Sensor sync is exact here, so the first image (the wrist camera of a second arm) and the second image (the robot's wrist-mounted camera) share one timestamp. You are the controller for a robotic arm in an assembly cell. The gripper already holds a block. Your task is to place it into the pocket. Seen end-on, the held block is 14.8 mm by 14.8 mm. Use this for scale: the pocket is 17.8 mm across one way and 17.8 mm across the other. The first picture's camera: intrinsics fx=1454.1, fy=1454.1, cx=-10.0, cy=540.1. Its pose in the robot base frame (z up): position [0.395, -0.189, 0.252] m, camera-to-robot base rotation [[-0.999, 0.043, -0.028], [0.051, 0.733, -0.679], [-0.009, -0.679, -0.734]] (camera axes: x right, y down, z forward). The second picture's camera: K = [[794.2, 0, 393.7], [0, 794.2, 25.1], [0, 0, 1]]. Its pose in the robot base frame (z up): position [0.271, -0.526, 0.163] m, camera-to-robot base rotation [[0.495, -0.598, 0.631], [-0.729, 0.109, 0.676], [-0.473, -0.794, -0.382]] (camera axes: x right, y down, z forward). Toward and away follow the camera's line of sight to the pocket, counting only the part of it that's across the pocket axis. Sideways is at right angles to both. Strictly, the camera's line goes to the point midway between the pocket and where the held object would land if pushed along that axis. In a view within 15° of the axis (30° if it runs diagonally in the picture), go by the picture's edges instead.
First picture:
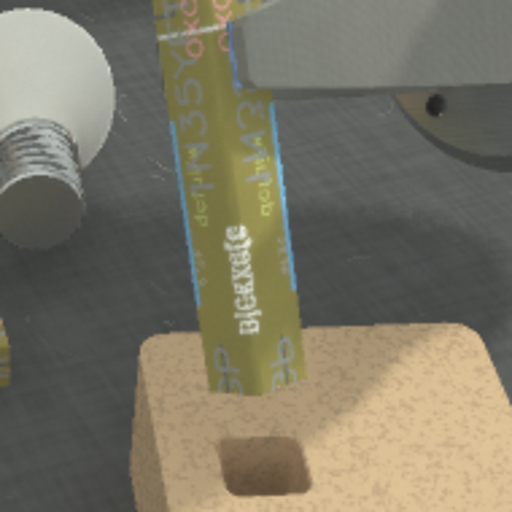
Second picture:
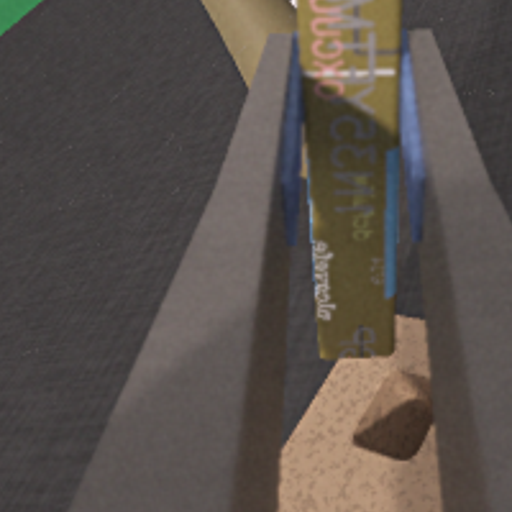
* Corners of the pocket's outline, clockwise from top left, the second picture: (389, 366), (451, 382), (410, 463), (346, 440)
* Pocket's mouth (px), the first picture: (263, 463)
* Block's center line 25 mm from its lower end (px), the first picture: (241, 259)
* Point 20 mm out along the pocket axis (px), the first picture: (275, 392)
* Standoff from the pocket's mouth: 22.5 mm
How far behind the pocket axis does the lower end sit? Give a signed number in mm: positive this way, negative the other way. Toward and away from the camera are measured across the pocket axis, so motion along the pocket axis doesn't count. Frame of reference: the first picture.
-1.0
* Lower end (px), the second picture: (356, 325)
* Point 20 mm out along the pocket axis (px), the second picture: (351, 350)
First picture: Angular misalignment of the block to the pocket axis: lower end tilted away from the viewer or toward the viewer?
Toward
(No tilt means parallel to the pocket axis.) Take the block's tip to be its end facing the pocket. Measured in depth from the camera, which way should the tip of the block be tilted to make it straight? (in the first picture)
Away from the camera
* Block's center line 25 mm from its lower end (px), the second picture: (354, 239)
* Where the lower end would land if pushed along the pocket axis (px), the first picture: (244, 464)
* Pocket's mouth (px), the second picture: (399, 411)
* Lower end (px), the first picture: (257, 383)
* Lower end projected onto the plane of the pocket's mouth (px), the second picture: (408, 394)
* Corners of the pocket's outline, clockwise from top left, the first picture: (214, 436), (296, 433), (313, 492), (228, 495)
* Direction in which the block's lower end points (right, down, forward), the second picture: [-0.01, 0.83, 0.55]
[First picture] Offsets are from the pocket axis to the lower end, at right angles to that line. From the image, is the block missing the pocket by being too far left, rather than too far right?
Yes
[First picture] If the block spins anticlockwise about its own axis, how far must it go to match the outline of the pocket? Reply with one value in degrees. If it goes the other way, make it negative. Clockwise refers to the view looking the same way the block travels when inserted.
-35.6
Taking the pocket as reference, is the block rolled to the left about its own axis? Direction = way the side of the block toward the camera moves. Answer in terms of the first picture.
No
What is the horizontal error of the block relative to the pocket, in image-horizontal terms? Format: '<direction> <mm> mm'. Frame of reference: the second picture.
right 3.6 mm
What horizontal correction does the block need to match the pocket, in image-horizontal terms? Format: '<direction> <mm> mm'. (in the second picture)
left 3.6 mm
